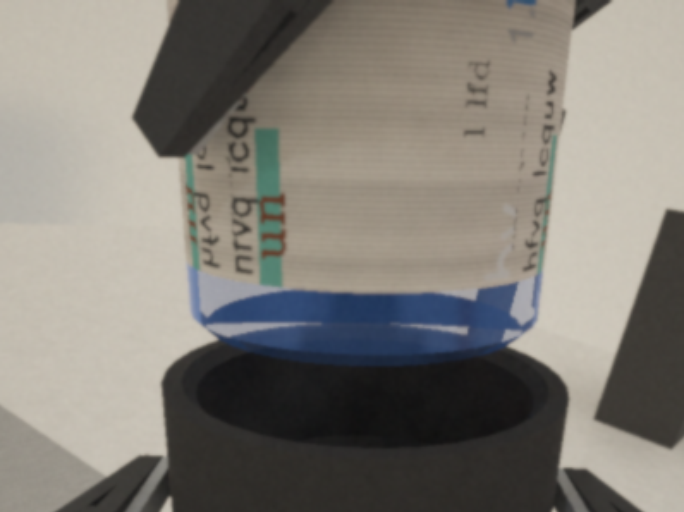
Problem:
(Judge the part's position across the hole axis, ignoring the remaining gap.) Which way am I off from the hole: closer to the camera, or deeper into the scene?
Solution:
Closer to the camera.
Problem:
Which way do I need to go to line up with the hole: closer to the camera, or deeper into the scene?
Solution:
Deeper into the scene.
